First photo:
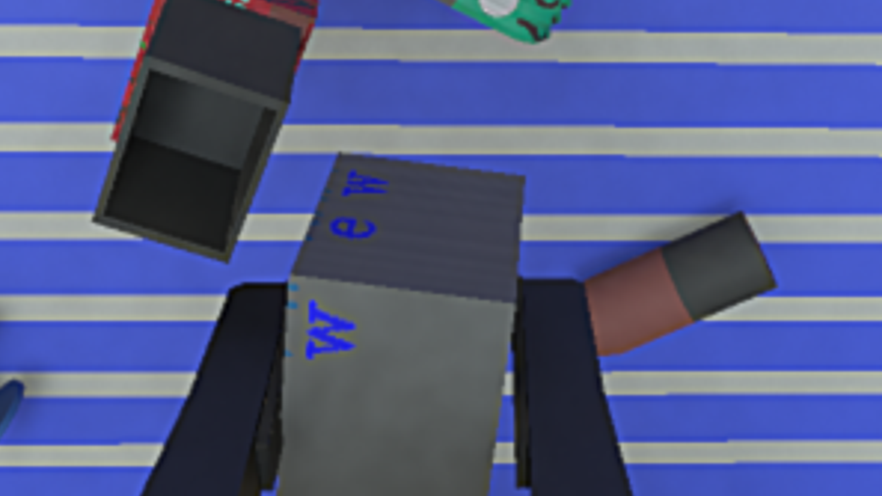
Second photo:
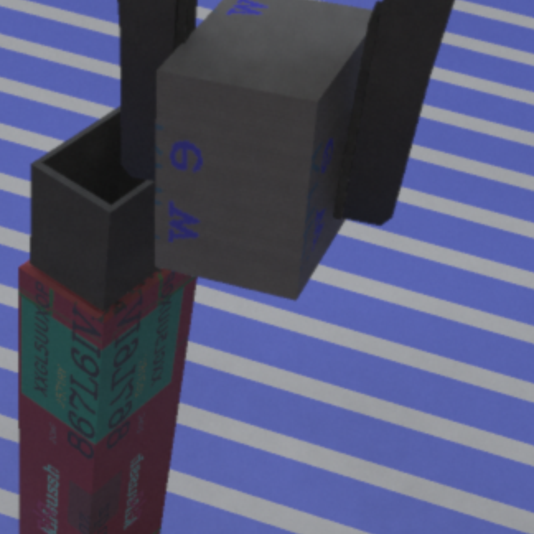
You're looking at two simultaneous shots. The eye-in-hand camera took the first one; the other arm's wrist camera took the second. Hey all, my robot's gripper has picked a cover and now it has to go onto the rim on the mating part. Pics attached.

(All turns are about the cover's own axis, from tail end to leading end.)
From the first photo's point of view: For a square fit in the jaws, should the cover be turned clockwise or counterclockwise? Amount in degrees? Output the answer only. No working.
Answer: Counterclockwise, 7 deg
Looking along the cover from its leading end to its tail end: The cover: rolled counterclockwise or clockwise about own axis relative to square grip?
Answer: Counterclockwise
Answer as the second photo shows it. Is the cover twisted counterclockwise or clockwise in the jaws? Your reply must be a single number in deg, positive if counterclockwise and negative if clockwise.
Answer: -7
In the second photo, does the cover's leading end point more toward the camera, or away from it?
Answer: Away
